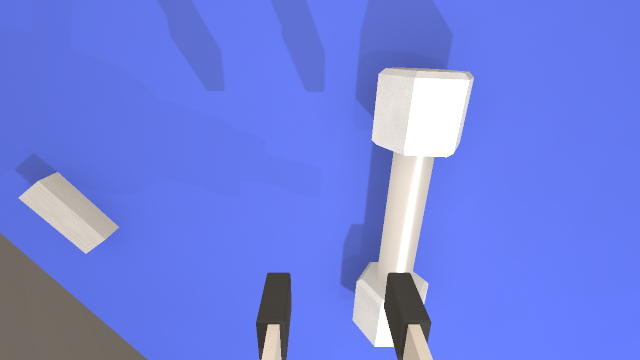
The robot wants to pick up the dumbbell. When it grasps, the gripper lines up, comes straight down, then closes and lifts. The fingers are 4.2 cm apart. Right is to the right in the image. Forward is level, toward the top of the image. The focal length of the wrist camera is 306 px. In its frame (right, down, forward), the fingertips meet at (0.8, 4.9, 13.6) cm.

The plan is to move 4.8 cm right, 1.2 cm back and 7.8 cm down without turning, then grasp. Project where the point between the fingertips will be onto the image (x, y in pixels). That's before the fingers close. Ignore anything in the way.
(399, 223)

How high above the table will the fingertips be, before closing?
1.5 cm

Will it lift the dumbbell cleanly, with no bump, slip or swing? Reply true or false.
true

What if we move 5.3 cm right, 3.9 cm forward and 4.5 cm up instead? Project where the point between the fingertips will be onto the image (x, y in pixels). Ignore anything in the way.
(554, 296)

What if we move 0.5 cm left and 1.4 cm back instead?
(327, 314)

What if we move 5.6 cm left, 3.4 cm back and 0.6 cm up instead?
(218, 358)
